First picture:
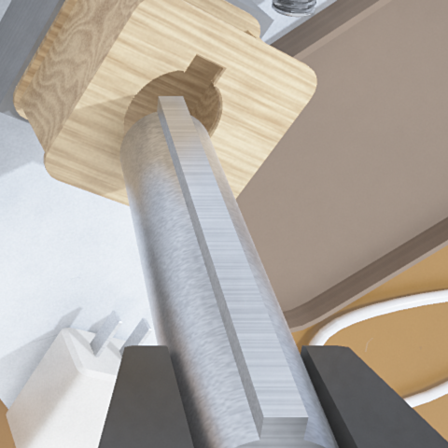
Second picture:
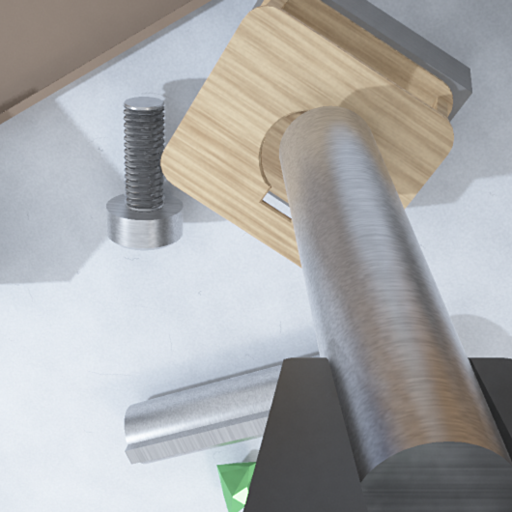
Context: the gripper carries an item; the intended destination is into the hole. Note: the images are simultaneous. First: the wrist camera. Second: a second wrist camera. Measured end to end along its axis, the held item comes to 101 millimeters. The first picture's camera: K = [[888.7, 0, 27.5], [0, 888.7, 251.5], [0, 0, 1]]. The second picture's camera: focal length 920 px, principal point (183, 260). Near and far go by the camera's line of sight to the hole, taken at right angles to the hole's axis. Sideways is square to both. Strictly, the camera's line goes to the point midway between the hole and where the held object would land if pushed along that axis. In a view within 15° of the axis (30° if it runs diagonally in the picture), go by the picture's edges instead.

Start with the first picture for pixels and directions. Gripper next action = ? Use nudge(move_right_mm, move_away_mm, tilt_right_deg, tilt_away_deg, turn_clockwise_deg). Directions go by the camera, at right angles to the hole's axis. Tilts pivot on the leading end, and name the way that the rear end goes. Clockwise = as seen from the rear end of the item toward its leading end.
nudge(5.9, -1.8, 8, 14, 29)
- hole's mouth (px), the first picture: (173, 118)
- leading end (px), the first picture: (165, 152)
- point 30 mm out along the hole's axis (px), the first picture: (228, 190)
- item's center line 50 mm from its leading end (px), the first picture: (202, 275)
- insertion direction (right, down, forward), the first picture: [-0.25, -0.60, 0.76]
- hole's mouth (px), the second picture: (311, 161)
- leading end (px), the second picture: (326, 150)
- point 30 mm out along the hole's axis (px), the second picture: (291, 210)
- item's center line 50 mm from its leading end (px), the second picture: (365, 276)
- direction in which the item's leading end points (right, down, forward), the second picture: [0.00, -0.53, 0.85]
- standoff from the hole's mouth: 6.1 mm
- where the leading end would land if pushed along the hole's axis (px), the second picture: (329, 141)
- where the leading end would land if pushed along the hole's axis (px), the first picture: (155, 138)
